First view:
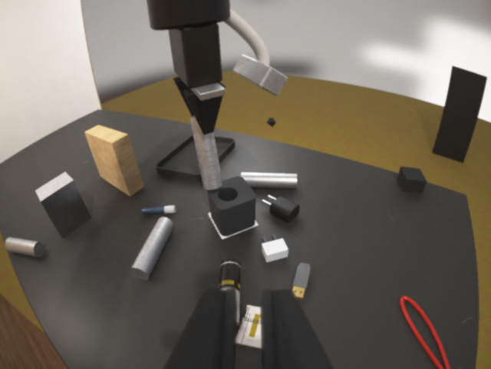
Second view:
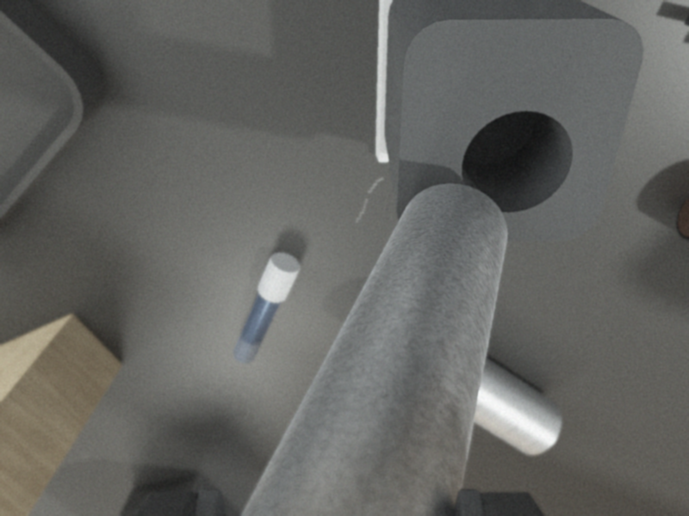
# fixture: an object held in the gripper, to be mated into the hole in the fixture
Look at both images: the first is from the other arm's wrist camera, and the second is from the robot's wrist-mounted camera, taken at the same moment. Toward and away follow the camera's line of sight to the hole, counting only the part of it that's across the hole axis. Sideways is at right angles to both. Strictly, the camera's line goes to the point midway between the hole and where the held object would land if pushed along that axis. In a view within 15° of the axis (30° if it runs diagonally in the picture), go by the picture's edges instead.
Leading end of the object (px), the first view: (213, 185)
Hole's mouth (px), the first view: (227, 194)
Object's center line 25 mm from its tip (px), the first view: (209, 165)
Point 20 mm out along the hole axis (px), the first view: (226, 181)
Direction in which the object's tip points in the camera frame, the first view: [0.12, 0.90, 0.41]
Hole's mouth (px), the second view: (516, 164)
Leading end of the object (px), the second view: (452, 232)
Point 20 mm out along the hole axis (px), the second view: (544, 209)
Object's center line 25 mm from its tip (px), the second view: (429, 298)
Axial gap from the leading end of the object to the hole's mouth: 8 mm
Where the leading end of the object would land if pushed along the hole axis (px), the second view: (447, 215)
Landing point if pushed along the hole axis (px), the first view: (213, 190)
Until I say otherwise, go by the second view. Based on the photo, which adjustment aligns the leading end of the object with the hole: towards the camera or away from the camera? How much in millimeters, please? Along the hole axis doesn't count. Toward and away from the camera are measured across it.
4 mm towards
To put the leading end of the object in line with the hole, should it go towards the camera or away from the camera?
Towards
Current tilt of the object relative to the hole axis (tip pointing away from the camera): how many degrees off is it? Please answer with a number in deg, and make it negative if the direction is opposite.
10
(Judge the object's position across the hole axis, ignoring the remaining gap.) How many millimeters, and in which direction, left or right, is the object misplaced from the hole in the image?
18 mm, left
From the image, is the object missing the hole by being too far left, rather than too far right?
Yes
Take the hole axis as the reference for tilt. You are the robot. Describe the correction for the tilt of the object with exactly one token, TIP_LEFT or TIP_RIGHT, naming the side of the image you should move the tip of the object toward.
TIP_LEFT
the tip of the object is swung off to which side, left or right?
right
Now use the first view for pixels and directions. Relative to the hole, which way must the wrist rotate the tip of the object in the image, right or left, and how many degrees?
Left, 5 degrees
